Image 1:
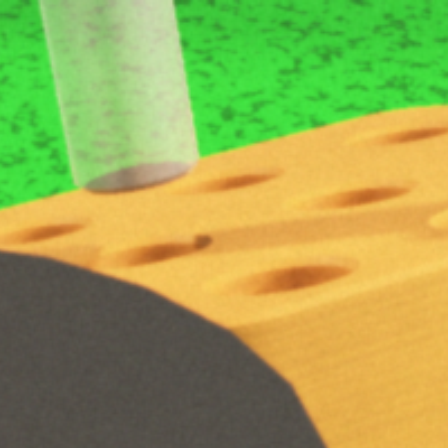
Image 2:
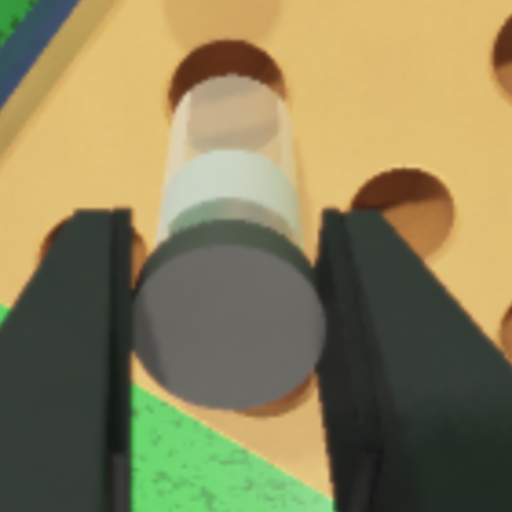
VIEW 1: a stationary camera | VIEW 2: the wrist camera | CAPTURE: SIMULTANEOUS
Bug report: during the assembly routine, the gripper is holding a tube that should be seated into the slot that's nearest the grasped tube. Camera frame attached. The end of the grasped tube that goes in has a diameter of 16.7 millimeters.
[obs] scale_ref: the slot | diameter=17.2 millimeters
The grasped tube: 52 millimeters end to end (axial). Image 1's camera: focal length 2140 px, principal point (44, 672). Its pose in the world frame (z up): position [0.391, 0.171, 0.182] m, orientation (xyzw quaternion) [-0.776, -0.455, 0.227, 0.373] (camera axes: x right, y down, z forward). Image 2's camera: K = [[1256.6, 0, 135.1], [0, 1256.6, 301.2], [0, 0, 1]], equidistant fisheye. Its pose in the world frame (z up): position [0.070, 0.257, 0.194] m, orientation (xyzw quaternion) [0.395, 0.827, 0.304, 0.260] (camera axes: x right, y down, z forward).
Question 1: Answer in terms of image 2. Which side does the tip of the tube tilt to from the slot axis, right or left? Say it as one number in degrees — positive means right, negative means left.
4
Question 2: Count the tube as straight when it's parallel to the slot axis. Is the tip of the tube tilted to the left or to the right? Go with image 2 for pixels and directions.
The tip is tilted to the right.
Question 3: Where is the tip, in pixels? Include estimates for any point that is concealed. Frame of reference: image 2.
(232, 129)
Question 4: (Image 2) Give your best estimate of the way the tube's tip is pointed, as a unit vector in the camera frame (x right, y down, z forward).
[0.08, -0.52, 0.85]
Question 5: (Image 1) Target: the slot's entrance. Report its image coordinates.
(142, 251)
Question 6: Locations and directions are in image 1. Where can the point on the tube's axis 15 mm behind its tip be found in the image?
(117, 64)
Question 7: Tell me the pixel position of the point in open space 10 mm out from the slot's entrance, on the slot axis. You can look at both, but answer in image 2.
(233, 123)
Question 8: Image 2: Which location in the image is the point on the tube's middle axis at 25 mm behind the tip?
(230, 211)
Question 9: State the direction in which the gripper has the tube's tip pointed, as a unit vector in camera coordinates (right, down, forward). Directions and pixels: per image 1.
[0.20, 0.88, 0.43]
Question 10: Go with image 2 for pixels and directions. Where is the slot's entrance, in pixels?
(228, 97)
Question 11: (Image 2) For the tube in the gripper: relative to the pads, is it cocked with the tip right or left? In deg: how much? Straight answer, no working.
4° right
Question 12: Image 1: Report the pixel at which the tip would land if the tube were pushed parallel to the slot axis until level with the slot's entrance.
(148, 250)
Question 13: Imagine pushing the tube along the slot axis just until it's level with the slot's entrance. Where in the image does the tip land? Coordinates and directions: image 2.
(227, 103)
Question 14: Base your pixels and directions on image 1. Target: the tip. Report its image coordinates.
(137, 177)
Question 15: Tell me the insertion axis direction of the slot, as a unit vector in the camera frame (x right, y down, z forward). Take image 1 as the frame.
[0.17, 0.92, 0.36]
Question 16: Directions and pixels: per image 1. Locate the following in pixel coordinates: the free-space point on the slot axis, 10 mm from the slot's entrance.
(131, 176)
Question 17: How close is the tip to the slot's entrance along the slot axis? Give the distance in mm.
9.8 mm
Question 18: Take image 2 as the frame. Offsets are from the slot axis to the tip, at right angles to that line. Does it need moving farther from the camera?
No.
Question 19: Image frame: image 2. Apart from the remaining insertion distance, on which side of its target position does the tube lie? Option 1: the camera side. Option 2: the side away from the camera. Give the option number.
2
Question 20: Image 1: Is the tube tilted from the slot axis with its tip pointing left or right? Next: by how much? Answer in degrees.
2° right
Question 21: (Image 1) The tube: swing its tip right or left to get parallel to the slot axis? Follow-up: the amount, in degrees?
2° left
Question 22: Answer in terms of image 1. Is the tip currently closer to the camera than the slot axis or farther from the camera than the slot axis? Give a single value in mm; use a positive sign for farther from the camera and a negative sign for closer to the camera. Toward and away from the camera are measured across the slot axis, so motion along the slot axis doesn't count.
-0.5
